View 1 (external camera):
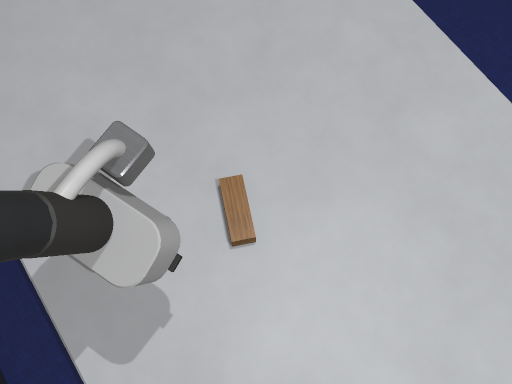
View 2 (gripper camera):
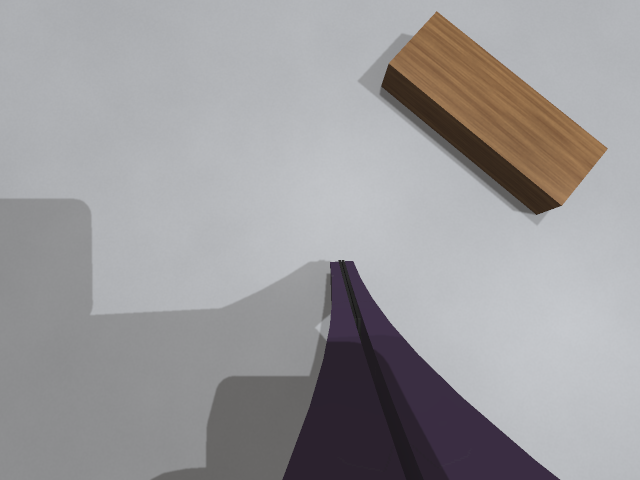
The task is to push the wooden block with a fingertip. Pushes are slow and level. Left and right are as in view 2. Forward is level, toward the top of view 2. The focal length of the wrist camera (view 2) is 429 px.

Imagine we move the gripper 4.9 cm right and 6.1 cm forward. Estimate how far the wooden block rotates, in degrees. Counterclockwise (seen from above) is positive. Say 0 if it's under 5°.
-38
